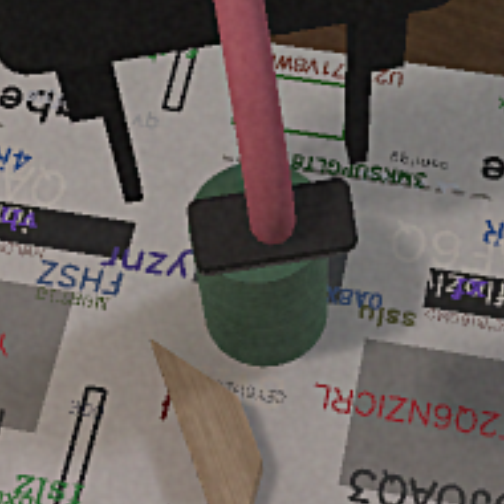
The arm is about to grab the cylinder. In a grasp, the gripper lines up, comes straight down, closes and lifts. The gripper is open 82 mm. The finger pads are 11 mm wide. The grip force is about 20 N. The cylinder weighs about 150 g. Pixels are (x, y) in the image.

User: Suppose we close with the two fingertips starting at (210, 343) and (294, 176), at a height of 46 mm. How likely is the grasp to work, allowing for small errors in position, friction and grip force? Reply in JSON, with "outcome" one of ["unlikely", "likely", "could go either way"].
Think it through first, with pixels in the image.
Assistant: Way in: clear.
The fingers overlap it by 31 mm from their tips.
Width at the pads: 52 mm
Once gripped, the pads press on it head-on.
Weight: about 150 g
Center of mass: (262, 268), 3 mm horizontally from the middle of where it's gripped
The pads can hold that.
Answer: {"outcome": "likely"}
